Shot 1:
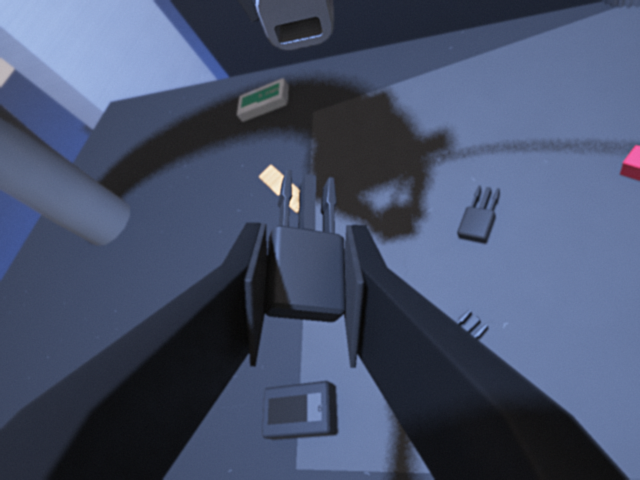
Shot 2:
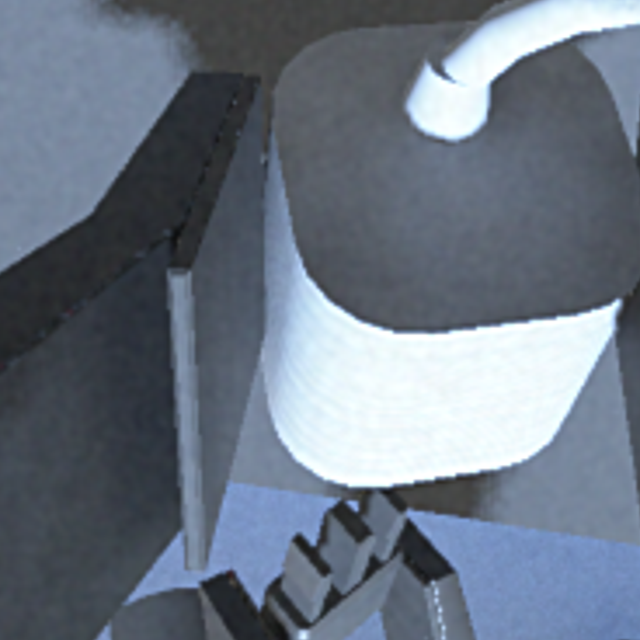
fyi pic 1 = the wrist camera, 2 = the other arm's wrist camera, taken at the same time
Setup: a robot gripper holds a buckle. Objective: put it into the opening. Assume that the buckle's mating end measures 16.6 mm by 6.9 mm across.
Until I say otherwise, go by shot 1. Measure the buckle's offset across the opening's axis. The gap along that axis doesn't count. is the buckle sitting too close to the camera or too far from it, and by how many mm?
too far from the camera, 1.2 mm
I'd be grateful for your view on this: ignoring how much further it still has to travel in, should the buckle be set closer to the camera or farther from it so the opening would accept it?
closer
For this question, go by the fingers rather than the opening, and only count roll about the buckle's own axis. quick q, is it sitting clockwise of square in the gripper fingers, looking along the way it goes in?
yes
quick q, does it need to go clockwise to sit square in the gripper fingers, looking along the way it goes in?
no
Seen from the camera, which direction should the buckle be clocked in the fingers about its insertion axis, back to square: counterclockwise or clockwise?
counterclockwise
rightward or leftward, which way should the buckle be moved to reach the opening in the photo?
leftward
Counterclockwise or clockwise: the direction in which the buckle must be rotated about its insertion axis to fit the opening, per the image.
counterclockwise
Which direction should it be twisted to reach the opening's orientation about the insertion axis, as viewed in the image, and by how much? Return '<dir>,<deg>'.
counterclockwise,30
